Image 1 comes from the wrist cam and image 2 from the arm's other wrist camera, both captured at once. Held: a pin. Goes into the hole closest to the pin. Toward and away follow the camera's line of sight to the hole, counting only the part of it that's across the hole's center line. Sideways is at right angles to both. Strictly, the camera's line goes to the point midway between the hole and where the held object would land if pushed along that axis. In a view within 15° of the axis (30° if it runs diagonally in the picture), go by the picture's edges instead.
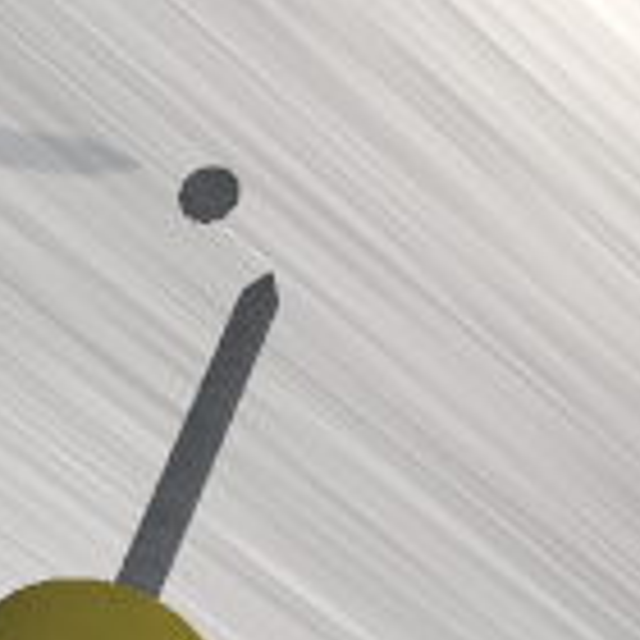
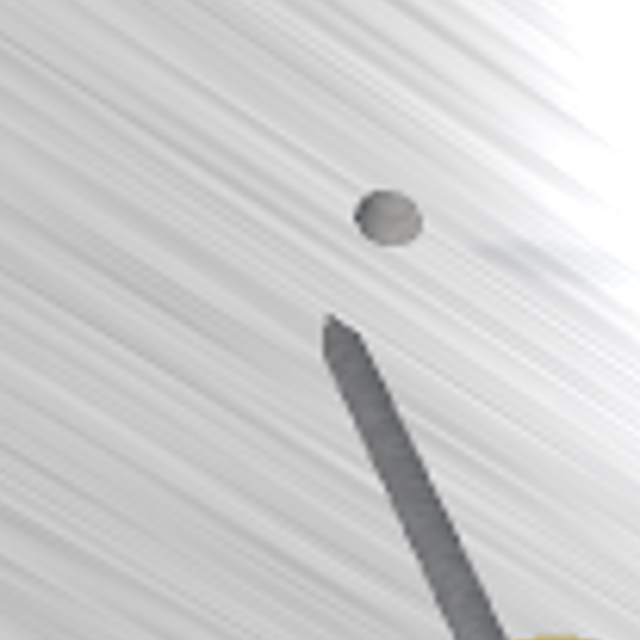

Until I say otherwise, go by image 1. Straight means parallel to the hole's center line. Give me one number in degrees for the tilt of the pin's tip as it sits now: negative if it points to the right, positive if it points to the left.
-20°
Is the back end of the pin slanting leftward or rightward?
It slants leftward.
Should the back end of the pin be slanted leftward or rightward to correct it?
It should be slanted rightward.
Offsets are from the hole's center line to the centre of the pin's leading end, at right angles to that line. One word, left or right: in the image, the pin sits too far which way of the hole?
right
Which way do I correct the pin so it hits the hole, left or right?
left
